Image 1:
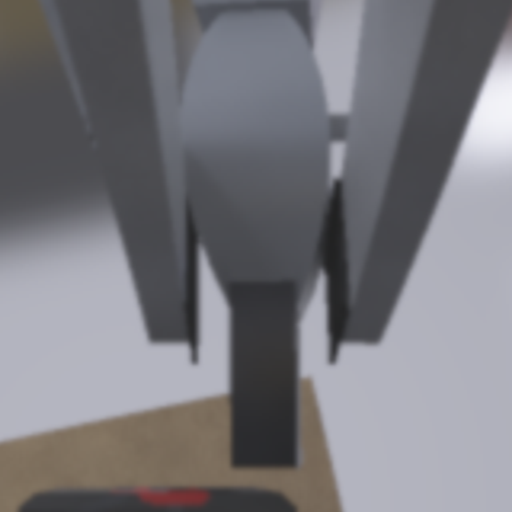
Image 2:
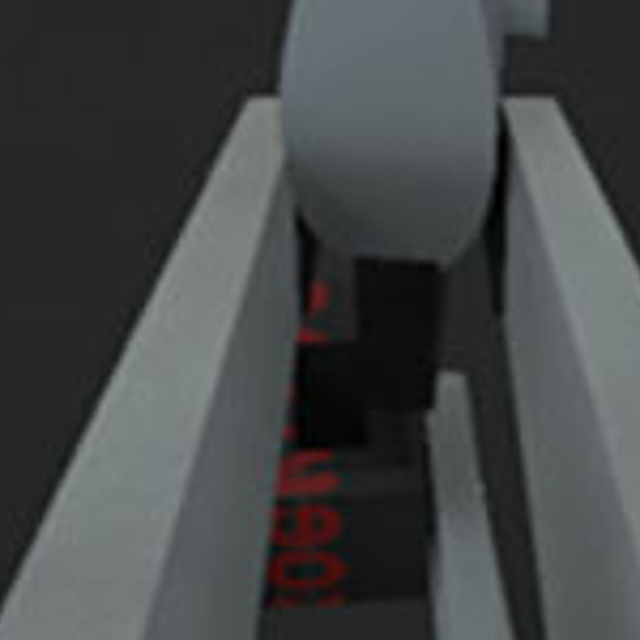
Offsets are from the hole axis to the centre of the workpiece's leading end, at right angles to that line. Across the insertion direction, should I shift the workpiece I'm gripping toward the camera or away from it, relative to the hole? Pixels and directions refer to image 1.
I should shift it toward the camera.
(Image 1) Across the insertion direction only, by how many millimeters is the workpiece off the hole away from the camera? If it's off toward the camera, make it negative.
+2.9 mm
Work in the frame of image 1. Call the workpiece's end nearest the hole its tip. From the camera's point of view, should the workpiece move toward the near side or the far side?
Toward the near side.
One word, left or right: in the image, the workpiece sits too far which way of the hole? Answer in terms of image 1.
right
